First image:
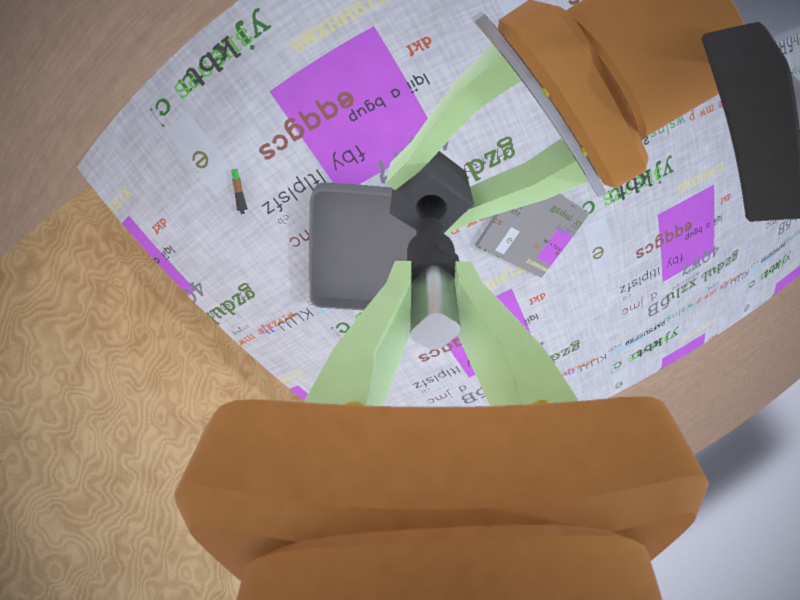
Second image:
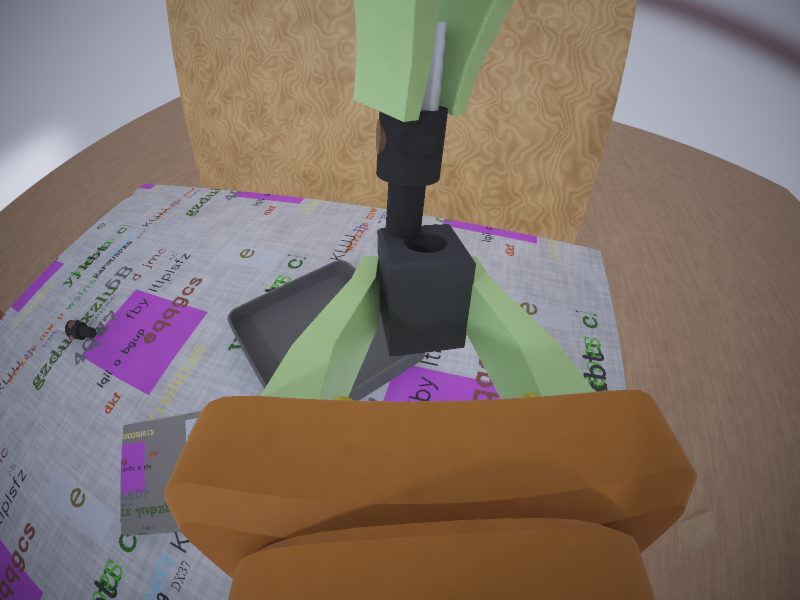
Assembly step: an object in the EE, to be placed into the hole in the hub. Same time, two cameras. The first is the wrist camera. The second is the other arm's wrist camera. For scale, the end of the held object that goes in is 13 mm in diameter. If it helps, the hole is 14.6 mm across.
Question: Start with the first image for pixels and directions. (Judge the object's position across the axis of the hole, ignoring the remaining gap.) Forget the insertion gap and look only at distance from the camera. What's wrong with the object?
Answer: Too far from the camera.

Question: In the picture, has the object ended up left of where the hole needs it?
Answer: Yes

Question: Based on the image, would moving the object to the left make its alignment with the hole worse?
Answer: Yes

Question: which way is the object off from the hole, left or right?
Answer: left

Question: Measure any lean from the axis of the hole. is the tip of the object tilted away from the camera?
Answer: yes

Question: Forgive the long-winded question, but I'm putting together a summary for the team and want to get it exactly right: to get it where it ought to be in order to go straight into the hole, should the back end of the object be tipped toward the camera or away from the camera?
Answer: Away
